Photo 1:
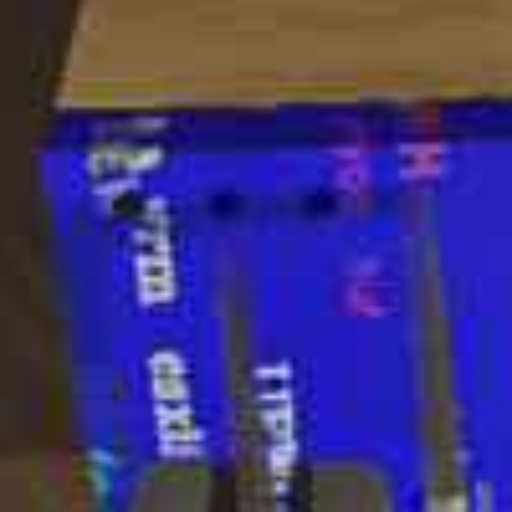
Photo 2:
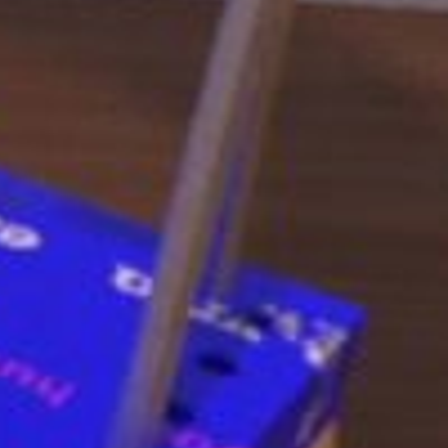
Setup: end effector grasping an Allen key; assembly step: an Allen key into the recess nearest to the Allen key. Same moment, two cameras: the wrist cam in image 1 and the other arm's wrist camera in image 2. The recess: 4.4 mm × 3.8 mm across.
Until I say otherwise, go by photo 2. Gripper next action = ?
Tilt the Allen key's tail end 2° to the right and 7° further from the camera, pivoting on its tip. Turn it 3° anticlockwise, as seen from its tail end. Move the Allen key 3 mm to the right. Then guide it straight in.
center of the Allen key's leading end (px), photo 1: (228, 255)
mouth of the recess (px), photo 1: (224, 206)
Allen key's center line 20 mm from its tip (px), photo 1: (239, 356)
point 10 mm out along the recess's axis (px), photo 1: (218, 249)
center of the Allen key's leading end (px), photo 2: (207, 288)
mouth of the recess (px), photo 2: (218, 363)
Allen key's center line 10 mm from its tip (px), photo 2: (229, 192)
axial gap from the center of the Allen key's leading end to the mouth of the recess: 7 mm
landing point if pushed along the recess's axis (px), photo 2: (188, 356)
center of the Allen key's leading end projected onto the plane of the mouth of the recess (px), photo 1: (232, 224)

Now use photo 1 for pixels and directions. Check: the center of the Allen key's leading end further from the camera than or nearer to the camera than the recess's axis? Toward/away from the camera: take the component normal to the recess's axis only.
further
